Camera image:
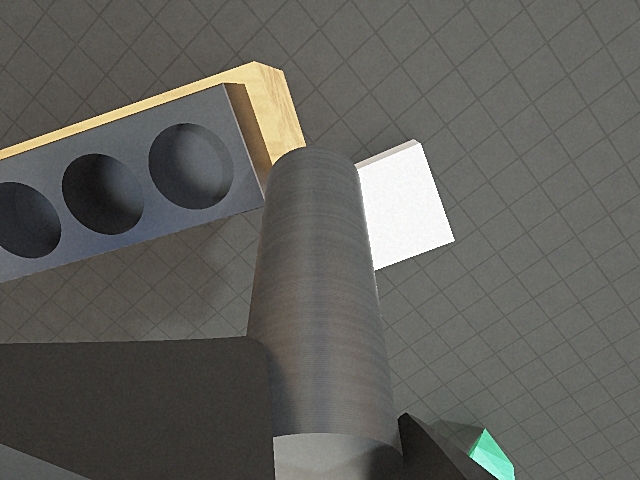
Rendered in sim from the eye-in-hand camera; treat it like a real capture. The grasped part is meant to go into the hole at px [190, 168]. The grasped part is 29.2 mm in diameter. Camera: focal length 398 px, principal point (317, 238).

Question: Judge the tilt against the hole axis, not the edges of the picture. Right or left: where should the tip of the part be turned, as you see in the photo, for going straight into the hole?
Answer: right
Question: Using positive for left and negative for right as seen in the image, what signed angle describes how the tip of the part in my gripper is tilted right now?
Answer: 3.5°
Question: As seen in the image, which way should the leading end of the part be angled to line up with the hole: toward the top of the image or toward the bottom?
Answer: bottom
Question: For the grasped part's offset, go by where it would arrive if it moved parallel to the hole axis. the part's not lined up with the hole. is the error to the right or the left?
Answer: to the right
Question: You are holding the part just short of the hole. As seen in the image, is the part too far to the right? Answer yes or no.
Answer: Yes
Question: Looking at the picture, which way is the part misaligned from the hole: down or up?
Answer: Down
